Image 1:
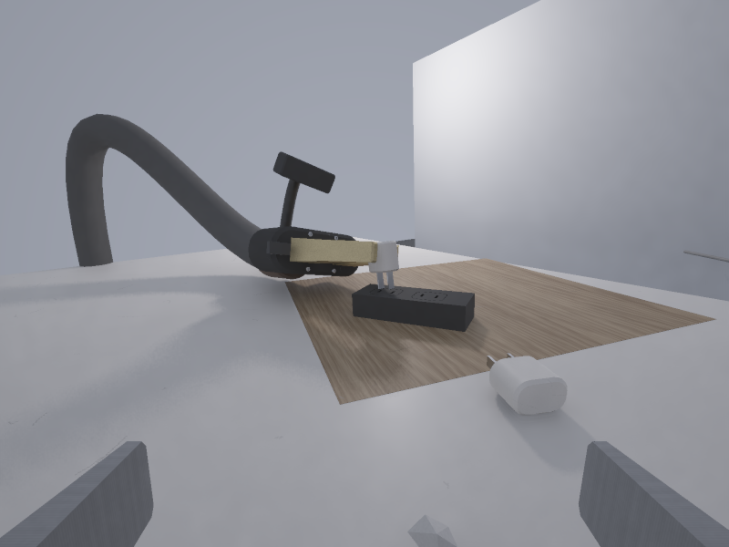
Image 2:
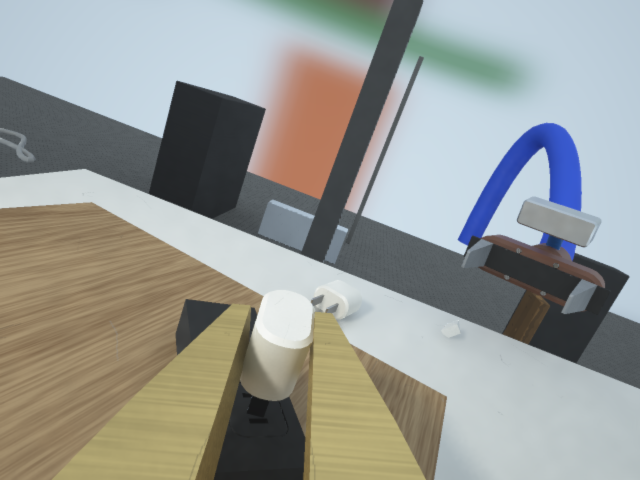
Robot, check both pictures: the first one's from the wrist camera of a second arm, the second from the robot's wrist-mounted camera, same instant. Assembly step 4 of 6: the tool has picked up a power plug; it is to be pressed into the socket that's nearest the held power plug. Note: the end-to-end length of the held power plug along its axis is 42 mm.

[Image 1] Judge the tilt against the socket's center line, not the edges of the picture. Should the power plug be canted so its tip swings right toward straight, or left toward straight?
Left
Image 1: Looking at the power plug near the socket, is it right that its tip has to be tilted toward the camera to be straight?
No
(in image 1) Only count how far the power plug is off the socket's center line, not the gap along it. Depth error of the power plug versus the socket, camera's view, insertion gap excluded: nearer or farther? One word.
nearer
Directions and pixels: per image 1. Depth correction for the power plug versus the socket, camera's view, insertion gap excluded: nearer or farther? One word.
farther
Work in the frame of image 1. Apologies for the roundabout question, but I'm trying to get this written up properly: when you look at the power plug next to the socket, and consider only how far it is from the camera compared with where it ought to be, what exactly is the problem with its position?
It's too close to the camera
